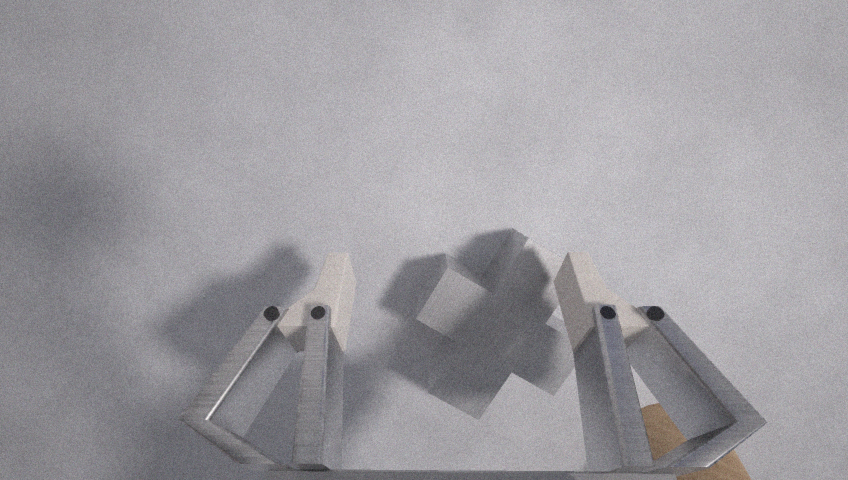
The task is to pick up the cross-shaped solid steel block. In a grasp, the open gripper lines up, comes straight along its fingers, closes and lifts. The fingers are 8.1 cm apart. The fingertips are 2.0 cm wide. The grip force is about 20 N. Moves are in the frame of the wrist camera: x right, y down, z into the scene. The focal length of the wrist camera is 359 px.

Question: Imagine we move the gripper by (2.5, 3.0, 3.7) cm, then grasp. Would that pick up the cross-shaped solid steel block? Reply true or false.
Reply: true

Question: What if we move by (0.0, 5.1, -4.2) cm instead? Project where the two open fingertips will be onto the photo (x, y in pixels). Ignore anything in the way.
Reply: (321, 465) and (619, 467)

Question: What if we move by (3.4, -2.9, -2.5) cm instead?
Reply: (442, 184) and (696, 182)

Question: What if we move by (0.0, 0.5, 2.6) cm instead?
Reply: (363, 274) and (538, 274)

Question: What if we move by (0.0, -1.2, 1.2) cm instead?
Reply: (357, 237) and (549, 236)

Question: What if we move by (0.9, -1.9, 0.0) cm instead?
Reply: (376, 220) and (584, 219)

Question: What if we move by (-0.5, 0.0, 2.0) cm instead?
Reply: (351, 264) and (532, 264)

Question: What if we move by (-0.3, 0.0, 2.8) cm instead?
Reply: (357, 263) and (531, 263)

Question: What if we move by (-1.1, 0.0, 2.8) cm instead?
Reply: (341, 263) and (513, 263)
